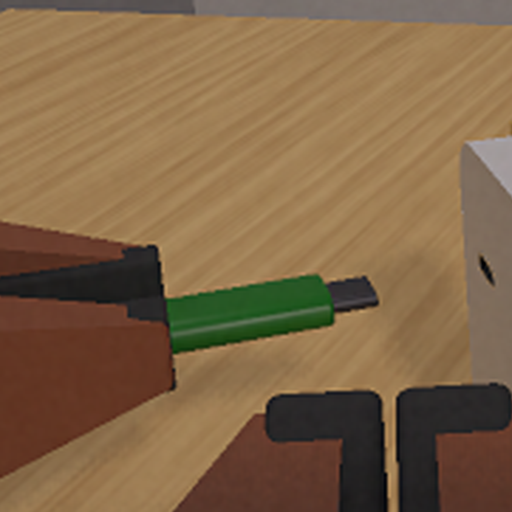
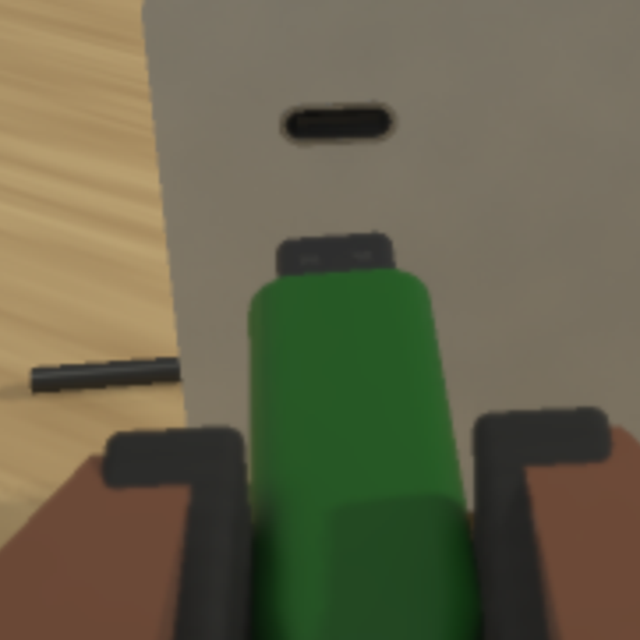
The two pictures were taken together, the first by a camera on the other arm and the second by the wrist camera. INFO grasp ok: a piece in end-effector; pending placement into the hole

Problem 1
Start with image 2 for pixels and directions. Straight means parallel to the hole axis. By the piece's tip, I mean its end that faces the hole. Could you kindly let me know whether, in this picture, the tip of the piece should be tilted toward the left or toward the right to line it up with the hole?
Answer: The tip should be tilted toward the right.

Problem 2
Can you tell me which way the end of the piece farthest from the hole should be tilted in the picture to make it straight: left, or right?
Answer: Left

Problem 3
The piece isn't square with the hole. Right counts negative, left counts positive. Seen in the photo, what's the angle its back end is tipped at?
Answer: -3°

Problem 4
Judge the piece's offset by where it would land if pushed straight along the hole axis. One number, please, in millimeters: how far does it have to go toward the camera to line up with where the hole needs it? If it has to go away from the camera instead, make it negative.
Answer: +1 mm
